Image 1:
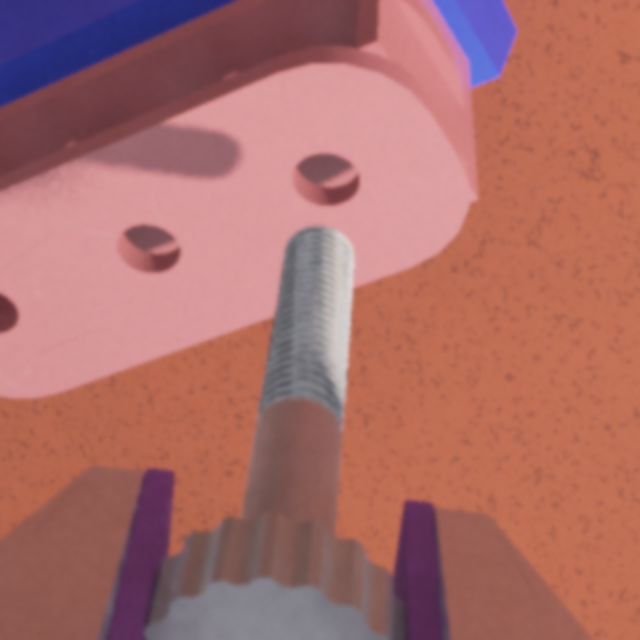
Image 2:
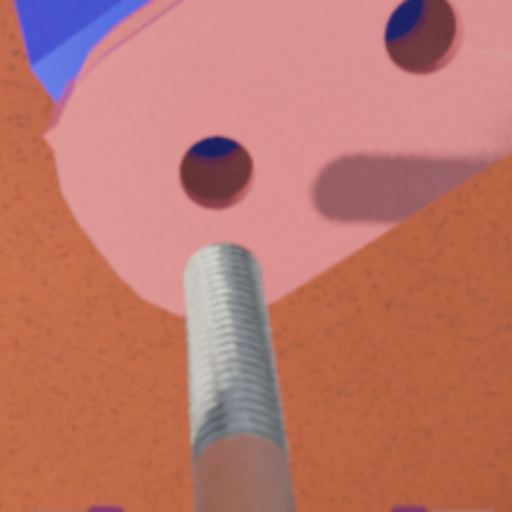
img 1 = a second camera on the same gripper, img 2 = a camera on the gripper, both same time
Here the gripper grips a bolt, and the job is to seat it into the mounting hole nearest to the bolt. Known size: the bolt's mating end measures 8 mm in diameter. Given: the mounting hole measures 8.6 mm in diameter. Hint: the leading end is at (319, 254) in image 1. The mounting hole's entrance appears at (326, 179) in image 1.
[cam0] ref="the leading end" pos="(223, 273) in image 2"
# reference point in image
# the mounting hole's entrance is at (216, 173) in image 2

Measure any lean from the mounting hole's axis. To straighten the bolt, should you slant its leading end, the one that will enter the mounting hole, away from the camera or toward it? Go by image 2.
away
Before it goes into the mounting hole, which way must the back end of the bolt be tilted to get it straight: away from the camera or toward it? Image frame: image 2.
The back end must be tilted 12° toward the camera.
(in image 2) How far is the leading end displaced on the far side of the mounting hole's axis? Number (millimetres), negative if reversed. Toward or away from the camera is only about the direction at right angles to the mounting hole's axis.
+5
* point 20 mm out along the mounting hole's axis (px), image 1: (315, 296)
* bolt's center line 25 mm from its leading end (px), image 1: (302, 400)
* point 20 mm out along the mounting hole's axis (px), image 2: (222, 229)
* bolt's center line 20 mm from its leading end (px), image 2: (234, 397)
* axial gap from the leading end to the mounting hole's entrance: 19 mm
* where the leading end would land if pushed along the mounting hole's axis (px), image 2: (217, 216)
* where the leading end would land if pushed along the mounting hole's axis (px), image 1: (328, 147)
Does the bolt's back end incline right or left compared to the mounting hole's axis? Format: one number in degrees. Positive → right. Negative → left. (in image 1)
-1
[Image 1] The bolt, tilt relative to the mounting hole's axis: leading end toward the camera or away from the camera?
away
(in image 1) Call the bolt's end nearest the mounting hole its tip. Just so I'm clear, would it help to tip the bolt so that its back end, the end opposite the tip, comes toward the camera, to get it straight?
No
